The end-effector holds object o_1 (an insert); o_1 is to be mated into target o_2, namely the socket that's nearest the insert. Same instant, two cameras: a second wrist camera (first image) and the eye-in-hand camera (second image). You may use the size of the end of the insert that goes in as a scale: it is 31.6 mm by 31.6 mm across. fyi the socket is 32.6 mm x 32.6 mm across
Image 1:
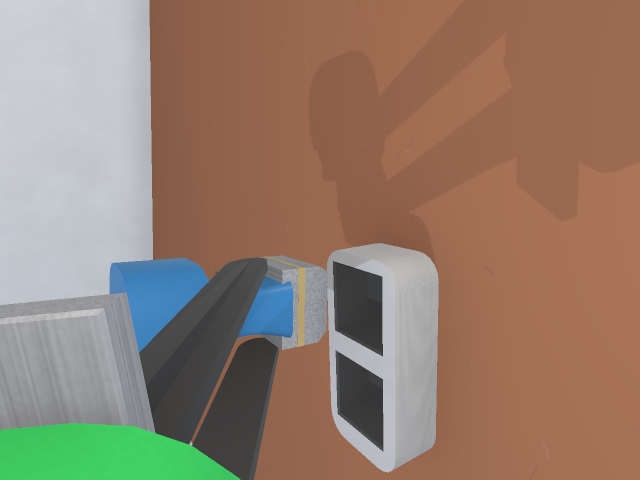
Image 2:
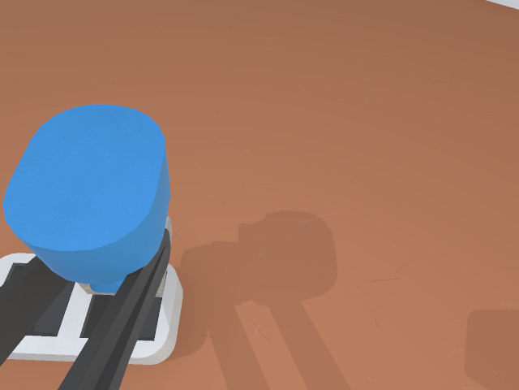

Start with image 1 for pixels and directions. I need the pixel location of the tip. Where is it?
(311, 294)

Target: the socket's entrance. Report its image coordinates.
(356, 305)

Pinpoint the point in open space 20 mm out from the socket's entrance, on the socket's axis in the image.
(318, 316)

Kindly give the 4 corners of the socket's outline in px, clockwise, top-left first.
(334, 263), (380, 278), (381, 353), (336, 328)

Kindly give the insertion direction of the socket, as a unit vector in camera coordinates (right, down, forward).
[0.84, -0.13, 0.53]

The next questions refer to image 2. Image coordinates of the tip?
(135, 266)

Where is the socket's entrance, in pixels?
(126, 302)

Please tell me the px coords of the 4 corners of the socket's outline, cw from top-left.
(102, 269), (165, 272), (152, 338), (82, 335)

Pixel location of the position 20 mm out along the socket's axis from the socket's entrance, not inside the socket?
(114, 289)

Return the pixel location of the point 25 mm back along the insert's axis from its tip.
(125, 244)

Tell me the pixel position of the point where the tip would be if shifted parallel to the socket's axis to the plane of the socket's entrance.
(142, 277)

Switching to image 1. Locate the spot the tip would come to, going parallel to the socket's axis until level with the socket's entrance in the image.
(339, 287)

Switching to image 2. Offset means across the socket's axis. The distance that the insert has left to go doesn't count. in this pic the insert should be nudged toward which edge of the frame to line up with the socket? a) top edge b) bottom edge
b

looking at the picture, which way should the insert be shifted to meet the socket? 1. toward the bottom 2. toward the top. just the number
1

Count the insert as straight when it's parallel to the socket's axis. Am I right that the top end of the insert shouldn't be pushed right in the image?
Yes

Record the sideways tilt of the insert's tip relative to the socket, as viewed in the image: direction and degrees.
Left, 4.7°

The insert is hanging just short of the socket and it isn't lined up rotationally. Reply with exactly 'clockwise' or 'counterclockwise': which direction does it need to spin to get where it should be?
clockwise

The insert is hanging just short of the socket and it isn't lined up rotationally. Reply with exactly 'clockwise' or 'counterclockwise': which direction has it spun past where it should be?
counterclockwise

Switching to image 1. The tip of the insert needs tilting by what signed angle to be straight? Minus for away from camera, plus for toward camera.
+1.7°
